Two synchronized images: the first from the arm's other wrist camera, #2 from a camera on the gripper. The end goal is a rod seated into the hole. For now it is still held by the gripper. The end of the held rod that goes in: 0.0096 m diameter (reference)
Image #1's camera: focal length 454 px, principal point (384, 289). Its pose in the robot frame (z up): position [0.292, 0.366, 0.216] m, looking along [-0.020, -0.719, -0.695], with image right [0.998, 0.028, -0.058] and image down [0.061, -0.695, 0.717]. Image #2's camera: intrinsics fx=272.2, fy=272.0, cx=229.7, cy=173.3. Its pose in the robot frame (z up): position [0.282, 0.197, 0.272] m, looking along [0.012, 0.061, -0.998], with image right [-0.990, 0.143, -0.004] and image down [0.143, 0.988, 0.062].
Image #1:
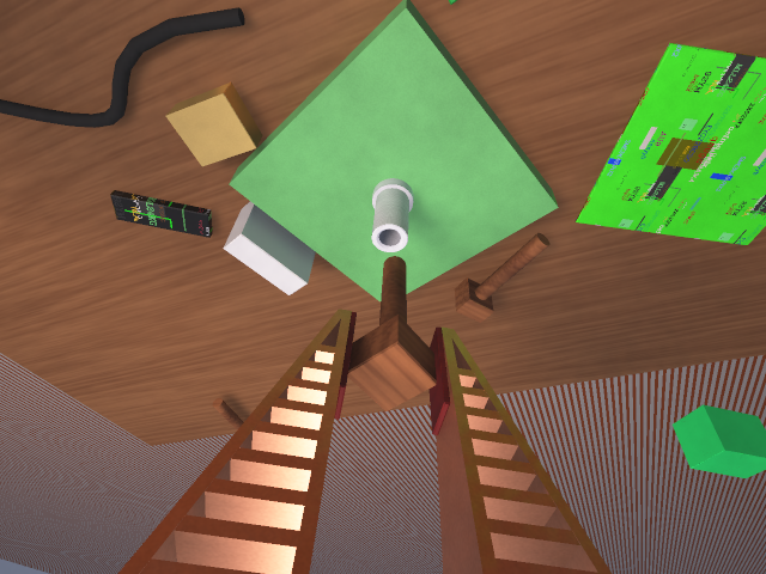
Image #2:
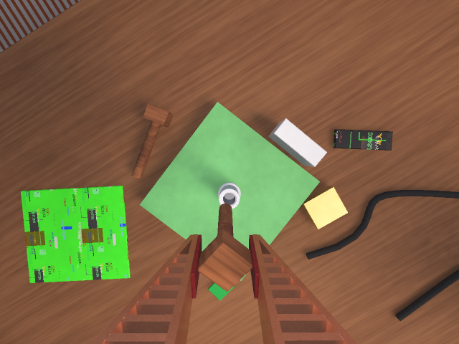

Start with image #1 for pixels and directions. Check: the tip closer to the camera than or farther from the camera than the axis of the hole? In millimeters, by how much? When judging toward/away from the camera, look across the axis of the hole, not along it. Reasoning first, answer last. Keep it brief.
Tip at (394, 266), hole at (389, 239)
Gap along the axis ≈ 22.1 mm
Pushed straight in, it lands at (396, 233)
Its miss has a component of 6.4 px closer to the camera
Scale that way ≈ 1.69 px/mm
Offset = 6.4 / 1.69 = 3.8 mm
Answer: 3.8 mm closer
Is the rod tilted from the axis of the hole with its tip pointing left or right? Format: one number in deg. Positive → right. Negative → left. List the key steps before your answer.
Tip at (394, 266)
50 mm back along its center line: (392, 339)
If it were straight, that would be at (388, 363)
The difference has a component of 2.0 px right
At about 2.94 px/mm, that's 2.0 / 2.94 = 0.7 mm
Its back end leans asin(0.7 / 50) = 1° that way, so its tip points left
Answer: -1
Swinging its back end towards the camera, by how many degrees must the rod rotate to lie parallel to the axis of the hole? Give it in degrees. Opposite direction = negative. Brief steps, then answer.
Tip at (394, 266)
50 mm back along its center line: (392, 339)
If it were straight, that would be at (388, 363)
The difference has a component of 20.9 px closer to the camera
At about 1.75 px/mm, that's 20.9 / 1.75 = 11.9 mm
Its back end leans asin(11.9 / 50) = 14° that way, so its tip points farther from the camera
Answer: -14
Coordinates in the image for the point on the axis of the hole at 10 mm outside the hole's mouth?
(388, 253)
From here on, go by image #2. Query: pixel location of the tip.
(225, 209)
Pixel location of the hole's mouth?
(229, 199)
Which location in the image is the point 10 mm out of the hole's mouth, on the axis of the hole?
(229, 201)
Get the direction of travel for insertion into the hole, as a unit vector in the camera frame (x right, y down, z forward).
[0.00, -0.06, 1.00]
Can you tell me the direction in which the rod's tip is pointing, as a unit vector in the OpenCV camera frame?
[-0.01, -0.30, 0.95]
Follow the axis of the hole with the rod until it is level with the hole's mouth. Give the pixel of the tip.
(226, 204)
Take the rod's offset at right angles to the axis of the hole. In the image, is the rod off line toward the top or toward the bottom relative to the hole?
Toward the bottom
